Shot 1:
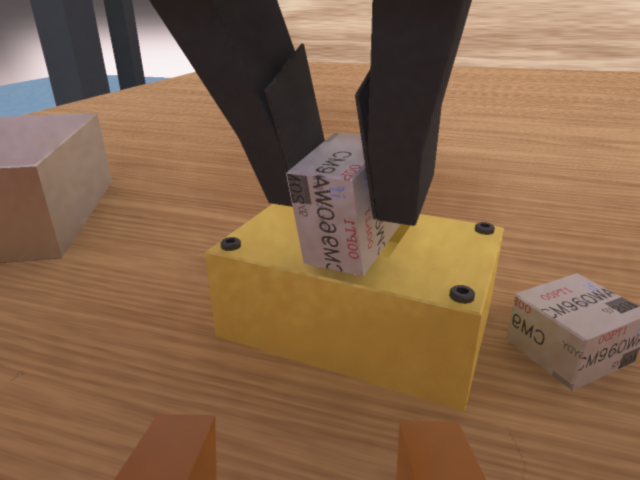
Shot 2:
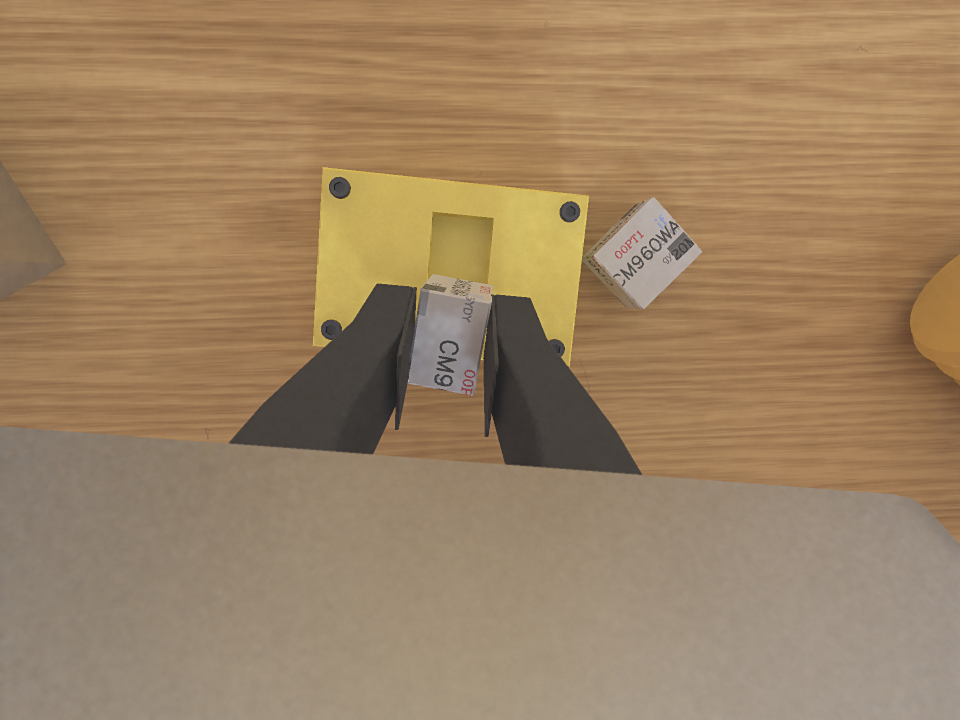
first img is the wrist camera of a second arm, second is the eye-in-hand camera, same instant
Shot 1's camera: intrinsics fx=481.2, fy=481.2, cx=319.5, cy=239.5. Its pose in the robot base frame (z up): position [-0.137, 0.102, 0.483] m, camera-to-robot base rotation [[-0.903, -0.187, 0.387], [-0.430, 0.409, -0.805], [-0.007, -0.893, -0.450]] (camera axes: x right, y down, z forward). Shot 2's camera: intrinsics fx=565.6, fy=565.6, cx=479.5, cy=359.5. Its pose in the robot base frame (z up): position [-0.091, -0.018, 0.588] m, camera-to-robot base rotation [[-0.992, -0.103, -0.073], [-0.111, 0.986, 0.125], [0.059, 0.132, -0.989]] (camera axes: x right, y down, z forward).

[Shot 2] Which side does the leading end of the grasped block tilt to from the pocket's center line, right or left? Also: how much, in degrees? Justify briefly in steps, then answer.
Leading end at (455, 320)
20 mm back along its center line: (450, 336)
If it were straight, that would be at (457, 325)
The difference has a component of 6.9 px left
At about 3.86 px/mm, that's 6.9 / 3.86 = 1.8 mm
Its top leans asin(1.8 / 20) = 5° that way, so its leading end points right
Final answer: 5° right

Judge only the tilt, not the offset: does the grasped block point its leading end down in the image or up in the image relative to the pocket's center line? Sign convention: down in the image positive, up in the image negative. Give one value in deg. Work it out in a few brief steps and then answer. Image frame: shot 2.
Leading end at (455, 320)
20 mm back along its center line: (450, 336)
If it were straight, that would be at (457, 325)
The difference has a component of 11.2 px down in the image
At about 3.85 px/mm, that's 11.2 / 3.85 = 2.9 mm
Its top leans asin(2.9 / 20) = 8° that way, so its leading end points up in the image
Final answer: -8

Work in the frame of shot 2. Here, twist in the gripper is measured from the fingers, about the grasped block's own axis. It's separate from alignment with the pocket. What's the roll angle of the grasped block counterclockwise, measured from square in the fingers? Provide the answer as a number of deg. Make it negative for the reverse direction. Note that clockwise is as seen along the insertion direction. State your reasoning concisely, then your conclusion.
Across its leading end, its midline runs from (428, 315) to (483, 325)
Square in the fingers, that would run from (428, 317) to (483, 323)
So it's rolled about 5° clockwise
Final answer: -5

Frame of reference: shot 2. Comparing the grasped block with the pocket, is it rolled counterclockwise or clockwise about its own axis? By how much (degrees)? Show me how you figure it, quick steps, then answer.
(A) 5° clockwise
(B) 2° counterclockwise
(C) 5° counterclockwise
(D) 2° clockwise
Across its leading end, its midline runs from (428, 315) to (483, 325)
Matched to the pocket, that would run from (428, 317) to (483, 323)
So it's rolled about 5° clockwise
Final answer: A

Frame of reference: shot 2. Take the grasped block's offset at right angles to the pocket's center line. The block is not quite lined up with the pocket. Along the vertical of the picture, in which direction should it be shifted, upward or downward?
Upward
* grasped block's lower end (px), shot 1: (353, 245)
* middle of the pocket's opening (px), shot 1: (372, 234)
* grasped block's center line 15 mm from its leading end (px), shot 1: (347, 198)
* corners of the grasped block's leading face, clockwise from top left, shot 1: (345, 220), (396, 228), (362, 276), (306, 264)
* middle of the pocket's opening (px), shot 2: (459, 258)
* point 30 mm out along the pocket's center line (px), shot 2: (462, 252)
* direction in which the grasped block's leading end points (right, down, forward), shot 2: [0.03, -0.27, 0.96]
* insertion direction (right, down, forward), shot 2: [-0.06, -0.13, 0.99]
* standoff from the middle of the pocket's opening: 4.8 mm
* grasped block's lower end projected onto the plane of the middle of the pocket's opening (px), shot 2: (455, 319)
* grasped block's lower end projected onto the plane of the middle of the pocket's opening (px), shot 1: (352, 261)

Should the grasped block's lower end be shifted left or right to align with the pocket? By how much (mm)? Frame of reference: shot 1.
5.6 mm right

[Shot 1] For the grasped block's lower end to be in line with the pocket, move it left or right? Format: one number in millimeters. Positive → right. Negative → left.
5.6
